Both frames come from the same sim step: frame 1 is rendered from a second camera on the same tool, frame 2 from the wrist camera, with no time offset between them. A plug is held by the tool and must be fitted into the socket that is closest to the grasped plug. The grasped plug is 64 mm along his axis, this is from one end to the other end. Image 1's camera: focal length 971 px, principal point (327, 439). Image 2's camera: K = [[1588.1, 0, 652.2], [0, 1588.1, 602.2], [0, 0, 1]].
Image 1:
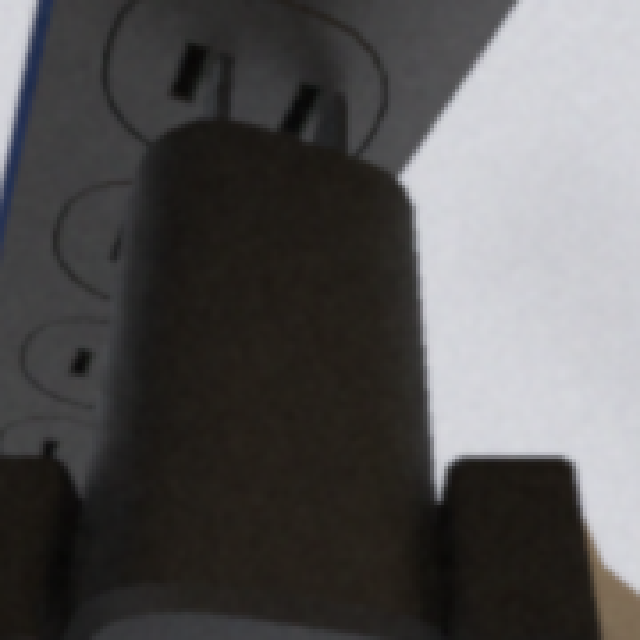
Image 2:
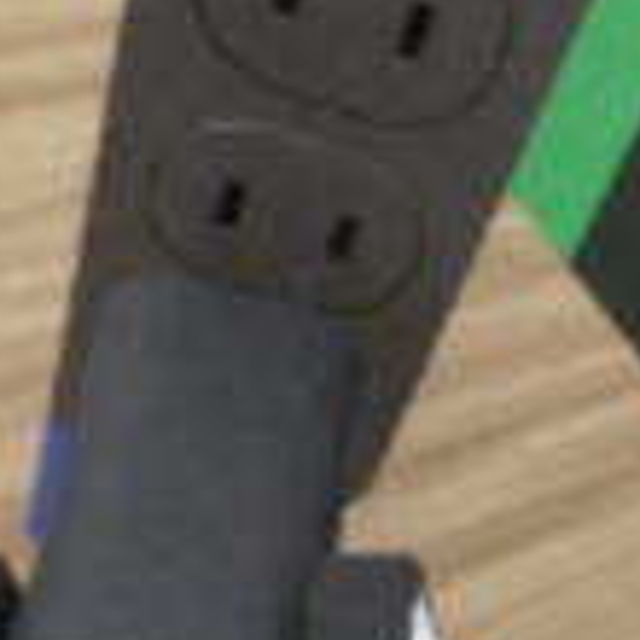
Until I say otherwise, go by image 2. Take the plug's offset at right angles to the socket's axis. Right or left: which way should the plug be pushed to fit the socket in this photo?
It should be pushed to the right.

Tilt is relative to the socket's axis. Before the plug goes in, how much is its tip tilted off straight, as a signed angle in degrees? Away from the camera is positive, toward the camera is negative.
-2°

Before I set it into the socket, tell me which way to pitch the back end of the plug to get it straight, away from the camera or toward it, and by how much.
Toward the camera by 2°

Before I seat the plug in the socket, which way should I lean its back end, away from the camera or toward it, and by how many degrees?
Toward the camera, by 2 degrees.

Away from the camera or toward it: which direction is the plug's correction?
Toward the camera.

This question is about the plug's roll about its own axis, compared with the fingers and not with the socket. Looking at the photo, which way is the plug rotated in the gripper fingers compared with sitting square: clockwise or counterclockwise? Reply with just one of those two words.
clockwise

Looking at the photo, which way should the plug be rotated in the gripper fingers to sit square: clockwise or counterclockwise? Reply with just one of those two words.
counterclockwise

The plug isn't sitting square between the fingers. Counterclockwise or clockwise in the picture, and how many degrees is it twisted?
Clockwise, 22°
